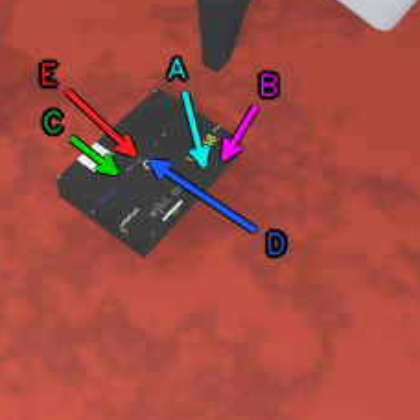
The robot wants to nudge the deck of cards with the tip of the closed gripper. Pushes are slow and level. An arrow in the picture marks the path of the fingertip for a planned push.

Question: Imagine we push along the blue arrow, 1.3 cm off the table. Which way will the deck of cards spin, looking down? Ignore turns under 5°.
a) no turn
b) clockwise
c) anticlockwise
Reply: a
